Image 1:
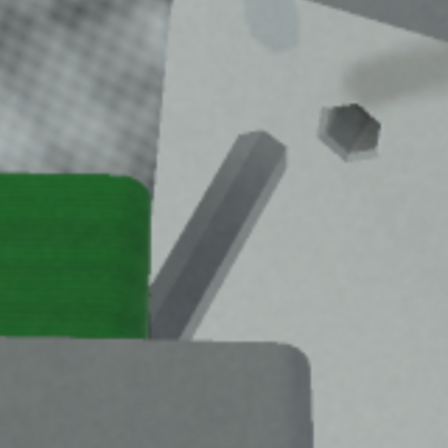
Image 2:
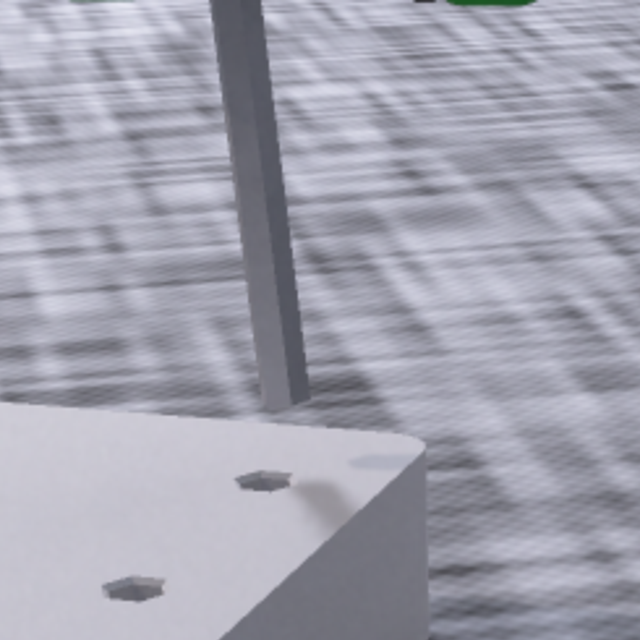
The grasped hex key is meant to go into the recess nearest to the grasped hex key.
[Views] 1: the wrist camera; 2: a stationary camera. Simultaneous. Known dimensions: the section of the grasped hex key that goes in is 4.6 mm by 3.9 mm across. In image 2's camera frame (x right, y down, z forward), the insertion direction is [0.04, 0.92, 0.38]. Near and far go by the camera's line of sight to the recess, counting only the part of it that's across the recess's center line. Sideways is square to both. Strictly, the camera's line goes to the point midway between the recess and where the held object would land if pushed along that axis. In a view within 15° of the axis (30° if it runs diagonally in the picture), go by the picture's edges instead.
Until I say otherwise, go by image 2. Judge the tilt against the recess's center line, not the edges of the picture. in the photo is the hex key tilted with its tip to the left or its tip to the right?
right
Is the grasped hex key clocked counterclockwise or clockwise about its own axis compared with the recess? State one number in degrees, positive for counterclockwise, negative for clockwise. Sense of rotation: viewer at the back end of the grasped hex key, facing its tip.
4
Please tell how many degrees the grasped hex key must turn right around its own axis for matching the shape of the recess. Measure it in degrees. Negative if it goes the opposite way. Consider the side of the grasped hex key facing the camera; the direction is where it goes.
-4
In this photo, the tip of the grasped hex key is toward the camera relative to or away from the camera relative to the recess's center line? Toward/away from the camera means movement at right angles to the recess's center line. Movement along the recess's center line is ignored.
away
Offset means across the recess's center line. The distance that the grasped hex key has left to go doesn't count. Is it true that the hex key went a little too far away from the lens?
Yes
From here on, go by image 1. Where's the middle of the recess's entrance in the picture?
(350, 131)
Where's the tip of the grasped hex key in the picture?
(263, 149)
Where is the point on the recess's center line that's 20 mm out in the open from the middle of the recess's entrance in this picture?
(256, 283)
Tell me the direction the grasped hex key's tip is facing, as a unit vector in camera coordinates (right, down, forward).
[0.40, -0.69, 0.60]
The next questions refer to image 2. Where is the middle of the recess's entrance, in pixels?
(265, 481)
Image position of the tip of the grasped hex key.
(286, 403)
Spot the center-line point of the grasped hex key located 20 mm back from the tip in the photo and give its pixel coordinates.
(257, 178)
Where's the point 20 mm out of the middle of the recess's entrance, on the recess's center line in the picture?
(255, 255)
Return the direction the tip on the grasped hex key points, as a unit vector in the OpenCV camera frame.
[0.12, 0.92, 0.37]
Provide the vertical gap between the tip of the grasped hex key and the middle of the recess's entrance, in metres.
0.0056
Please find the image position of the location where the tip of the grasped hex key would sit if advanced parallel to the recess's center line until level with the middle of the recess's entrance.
(288, 463)
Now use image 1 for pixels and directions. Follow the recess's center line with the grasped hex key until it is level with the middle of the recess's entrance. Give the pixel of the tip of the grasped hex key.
(289, 110)
